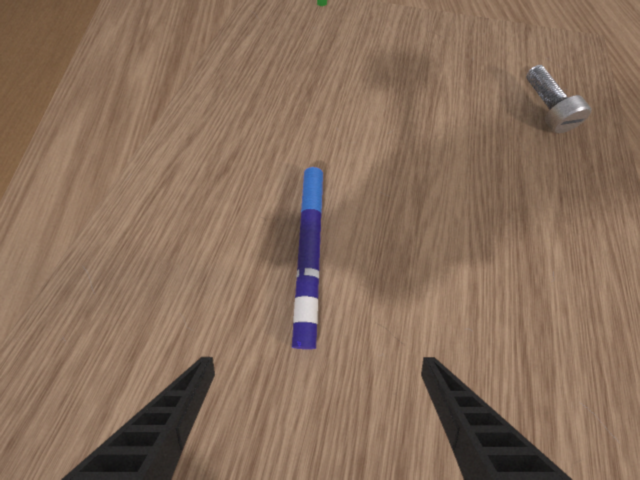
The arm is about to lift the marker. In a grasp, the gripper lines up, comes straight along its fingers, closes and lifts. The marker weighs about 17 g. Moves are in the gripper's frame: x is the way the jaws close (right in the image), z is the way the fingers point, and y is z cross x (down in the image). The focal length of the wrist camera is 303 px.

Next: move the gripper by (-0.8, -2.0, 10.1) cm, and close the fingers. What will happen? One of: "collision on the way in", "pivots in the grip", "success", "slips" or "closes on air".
success

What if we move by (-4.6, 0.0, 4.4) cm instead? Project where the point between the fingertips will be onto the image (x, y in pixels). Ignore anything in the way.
(240, 312)

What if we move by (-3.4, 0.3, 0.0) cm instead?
(244, 371)

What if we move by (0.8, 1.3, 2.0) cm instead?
(333, 359)

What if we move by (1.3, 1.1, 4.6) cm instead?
(340, 327)
